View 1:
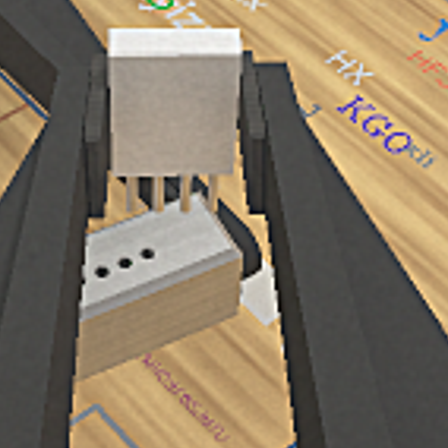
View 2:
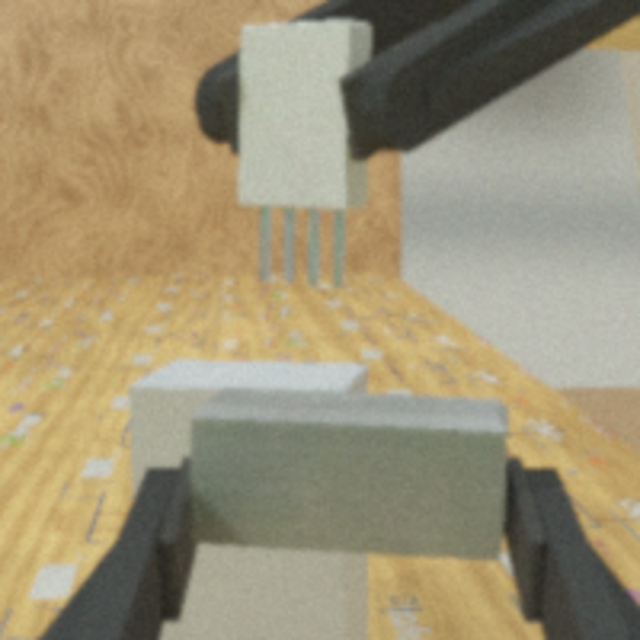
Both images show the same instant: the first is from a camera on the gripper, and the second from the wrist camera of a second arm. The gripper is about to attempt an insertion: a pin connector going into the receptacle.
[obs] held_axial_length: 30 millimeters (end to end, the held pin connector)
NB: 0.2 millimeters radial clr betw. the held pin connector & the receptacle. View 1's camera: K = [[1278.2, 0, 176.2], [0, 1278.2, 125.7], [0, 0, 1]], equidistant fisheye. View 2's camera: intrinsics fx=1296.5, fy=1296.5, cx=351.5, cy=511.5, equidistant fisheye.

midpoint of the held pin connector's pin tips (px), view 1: [171, 209]
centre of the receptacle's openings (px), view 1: [113, 266]
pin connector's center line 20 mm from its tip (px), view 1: [173, 103]
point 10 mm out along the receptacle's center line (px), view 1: [111, 222]
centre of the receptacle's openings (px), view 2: [355, 399]
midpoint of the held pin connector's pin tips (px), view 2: [300, 284]
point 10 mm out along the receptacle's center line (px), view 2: [357, 313]
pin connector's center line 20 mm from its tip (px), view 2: [303, 112]
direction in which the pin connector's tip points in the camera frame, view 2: [-0.02, 0.96, 0.28]
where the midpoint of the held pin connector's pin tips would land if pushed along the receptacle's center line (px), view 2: [299, 391]
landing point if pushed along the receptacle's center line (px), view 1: [170, 266]

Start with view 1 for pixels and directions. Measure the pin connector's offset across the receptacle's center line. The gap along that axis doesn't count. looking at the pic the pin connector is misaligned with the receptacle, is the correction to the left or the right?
to the left

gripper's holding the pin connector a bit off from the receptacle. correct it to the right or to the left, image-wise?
to the left

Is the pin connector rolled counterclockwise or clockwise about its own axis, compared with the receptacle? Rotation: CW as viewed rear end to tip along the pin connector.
clockwise

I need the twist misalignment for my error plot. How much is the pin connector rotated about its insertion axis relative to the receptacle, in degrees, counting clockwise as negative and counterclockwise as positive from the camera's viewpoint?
-26°

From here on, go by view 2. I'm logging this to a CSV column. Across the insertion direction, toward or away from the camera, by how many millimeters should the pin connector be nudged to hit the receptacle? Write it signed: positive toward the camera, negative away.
4.5

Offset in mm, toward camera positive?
-4.5 mm
